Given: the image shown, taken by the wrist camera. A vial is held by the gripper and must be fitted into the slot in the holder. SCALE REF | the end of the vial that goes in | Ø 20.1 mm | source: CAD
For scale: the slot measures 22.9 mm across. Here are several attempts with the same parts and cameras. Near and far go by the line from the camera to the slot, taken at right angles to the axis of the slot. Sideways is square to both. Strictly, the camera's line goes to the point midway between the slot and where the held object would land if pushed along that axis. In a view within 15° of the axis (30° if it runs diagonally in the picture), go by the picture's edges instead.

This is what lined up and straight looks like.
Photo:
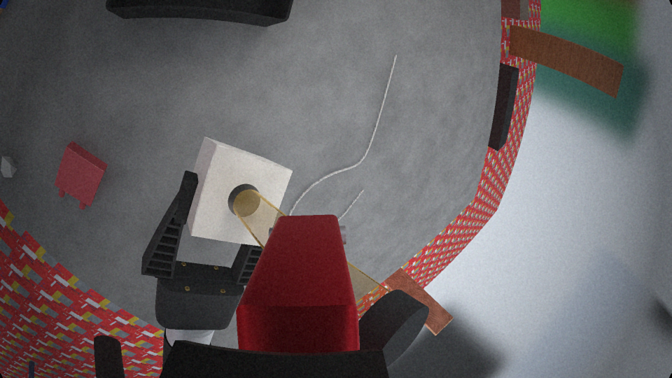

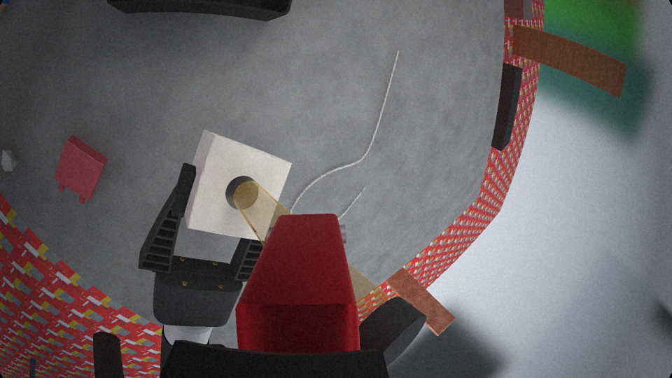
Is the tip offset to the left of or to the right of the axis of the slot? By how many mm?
right, 1.9 mm
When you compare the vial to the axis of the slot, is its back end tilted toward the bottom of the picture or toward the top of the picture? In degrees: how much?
down, 4 deg
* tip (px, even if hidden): (248, 195)
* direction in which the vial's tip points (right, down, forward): [-0.61, -0.35, 0.71]

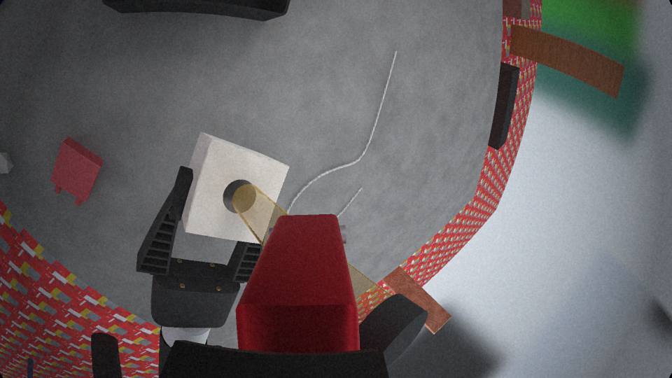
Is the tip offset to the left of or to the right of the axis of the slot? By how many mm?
right, 2.9 mm
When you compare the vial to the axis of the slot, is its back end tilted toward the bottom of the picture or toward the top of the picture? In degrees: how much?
down, 2 deg
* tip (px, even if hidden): (246, 198)
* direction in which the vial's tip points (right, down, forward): [-0.62, -0.32, 0.71]

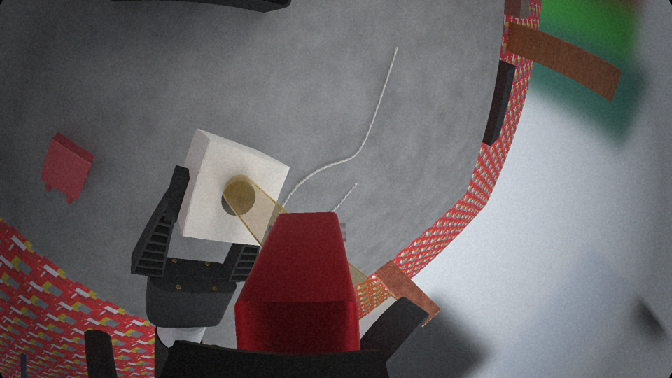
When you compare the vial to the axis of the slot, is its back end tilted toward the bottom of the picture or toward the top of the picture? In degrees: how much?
down, 5 deg
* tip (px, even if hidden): (238, 189)
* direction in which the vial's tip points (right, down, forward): [-0.67, -0.40, 0.63]

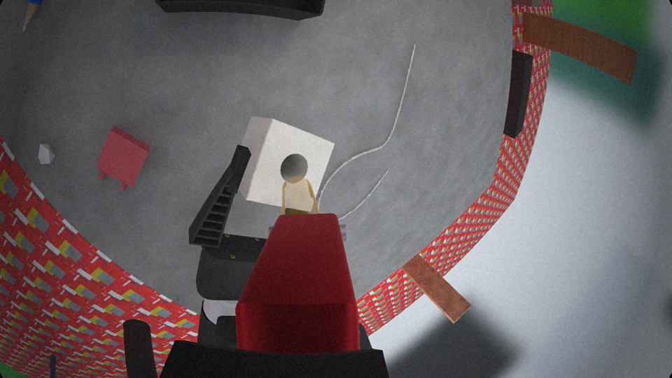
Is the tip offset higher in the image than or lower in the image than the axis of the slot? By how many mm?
lower, 11.9 mm
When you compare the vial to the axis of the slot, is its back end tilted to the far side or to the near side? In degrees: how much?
near side, 17 deg
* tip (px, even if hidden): (296, 189)
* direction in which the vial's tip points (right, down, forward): [-0.21, -0.39, 0.90]

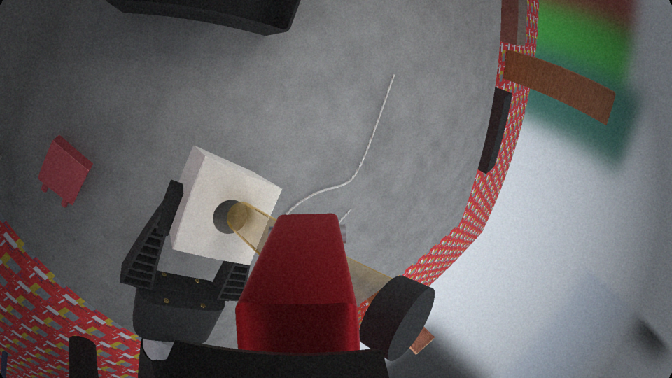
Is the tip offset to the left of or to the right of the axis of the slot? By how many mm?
right, 6.8 mm
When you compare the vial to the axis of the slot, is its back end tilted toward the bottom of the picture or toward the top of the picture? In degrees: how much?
up, 5 deg
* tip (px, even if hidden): (241, 216)
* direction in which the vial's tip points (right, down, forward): [-0.68, -0.17, 0.71]

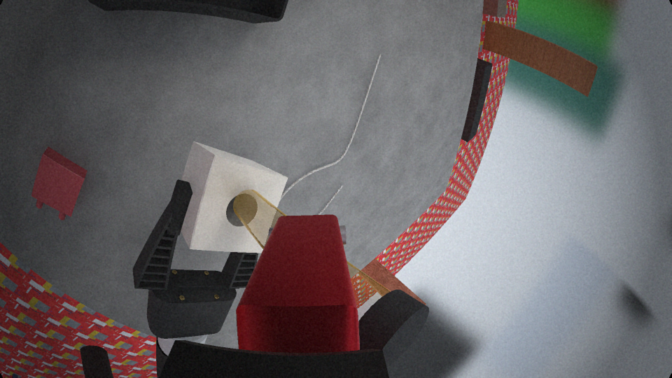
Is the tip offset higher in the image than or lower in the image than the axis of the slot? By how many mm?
higher, 5.4 mm
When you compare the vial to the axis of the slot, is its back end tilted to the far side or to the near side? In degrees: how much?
near side, 7 deg
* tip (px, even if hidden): (247, 204)
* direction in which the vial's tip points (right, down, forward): [-0.62, -0.28, 0.73]

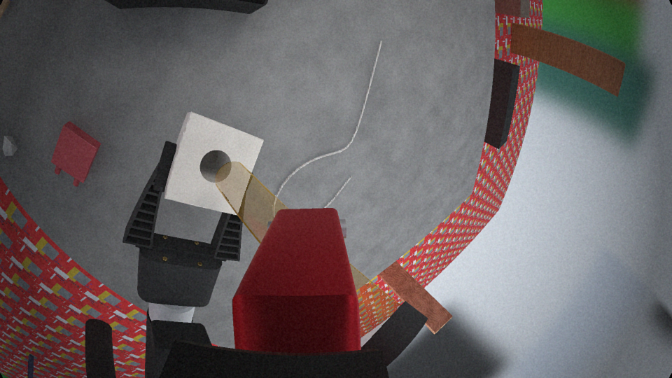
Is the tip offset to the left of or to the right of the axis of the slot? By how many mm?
right, 3.1 mm
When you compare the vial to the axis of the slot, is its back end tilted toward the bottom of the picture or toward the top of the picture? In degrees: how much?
down, 16 deg
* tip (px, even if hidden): (230, 176)
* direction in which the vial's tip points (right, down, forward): [-0.69, -0.49, 0.53]
